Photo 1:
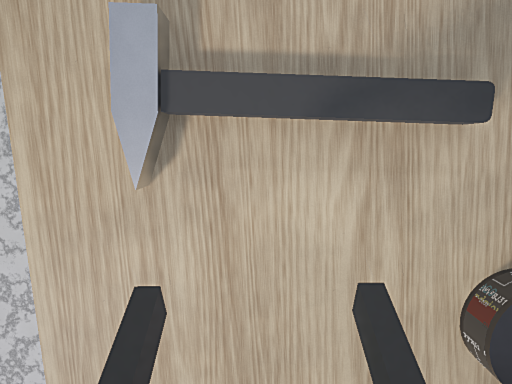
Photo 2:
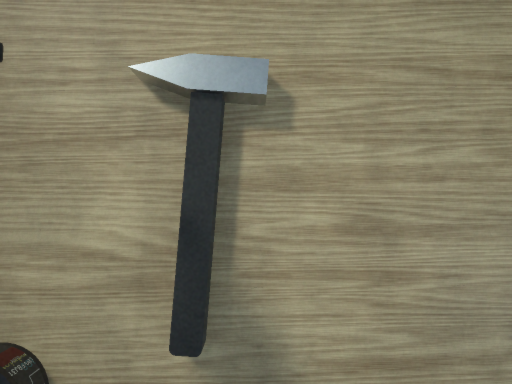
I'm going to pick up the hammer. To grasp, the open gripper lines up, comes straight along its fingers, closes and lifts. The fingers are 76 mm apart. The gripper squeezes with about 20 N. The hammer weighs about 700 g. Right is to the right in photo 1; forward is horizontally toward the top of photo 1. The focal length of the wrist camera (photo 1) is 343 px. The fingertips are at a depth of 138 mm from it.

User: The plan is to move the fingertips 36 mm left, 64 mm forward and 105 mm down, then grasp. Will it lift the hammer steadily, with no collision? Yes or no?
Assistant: No

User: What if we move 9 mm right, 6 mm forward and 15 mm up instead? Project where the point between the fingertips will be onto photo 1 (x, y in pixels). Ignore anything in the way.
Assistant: (283, 297)

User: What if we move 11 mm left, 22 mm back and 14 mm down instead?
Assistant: (234, 329)
